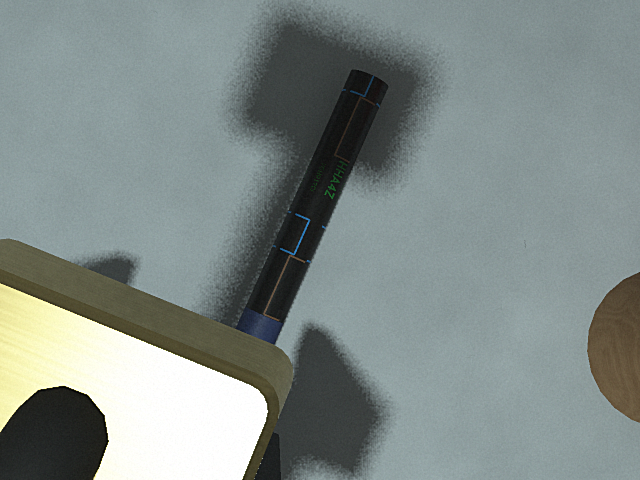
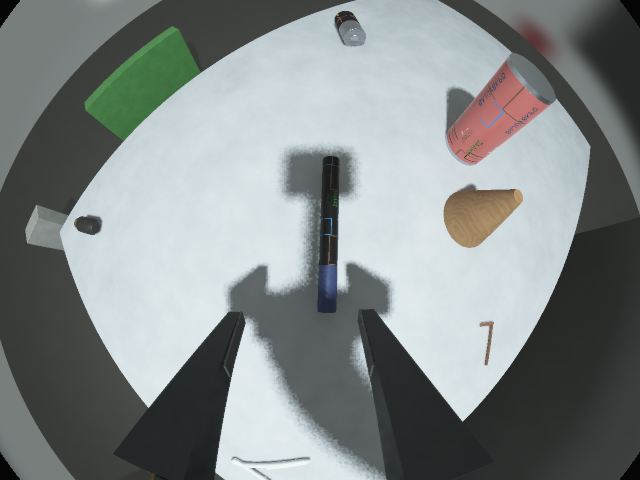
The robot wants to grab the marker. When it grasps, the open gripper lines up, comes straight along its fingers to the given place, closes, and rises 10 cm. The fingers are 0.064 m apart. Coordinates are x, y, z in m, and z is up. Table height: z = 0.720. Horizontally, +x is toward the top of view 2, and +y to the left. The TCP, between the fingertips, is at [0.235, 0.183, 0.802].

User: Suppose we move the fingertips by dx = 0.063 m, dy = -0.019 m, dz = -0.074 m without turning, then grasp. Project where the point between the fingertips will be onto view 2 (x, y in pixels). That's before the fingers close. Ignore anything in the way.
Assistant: [328, 229]

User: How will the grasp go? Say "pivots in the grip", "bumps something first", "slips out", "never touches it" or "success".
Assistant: success

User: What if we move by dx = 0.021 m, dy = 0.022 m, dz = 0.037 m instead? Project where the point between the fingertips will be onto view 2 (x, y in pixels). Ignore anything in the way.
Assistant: [240, 278]

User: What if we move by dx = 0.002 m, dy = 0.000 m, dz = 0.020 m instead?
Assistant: [297, 320]

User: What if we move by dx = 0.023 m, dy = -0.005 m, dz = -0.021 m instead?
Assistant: [310, 275]

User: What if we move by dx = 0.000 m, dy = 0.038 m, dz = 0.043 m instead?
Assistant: [199, 328]

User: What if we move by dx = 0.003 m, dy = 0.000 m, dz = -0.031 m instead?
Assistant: [303, 304]

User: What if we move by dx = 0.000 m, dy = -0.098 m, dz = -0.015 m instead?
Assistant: [448, 306]
